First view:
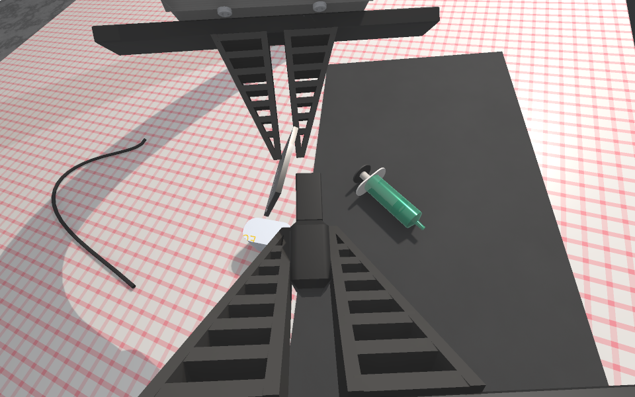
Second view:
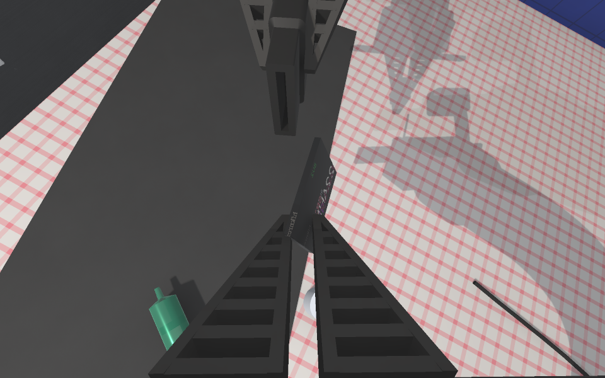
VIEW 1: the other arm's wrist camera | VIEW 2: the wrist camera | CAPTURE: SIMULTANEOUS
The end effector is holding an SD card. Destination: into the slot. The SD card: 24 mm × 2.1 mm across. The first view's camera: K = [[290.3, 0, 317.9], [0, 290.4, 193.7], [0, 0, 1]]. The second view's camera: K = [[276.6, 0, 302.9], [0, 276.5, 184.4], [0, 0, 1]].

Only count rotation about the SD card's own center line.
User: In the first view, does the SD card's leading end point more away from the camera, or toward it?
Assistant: Toward

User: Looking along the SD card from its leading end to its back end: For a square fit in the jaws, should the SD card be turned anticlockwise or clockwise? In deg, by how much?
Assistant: Anticlockwise, 19°

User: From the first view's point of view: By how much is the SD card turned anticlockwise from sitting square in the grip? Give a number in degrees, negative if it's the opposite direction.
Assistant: -19

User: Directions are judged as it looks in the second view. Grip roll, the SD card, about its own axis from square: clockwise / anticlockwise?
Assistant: Anticlockwise
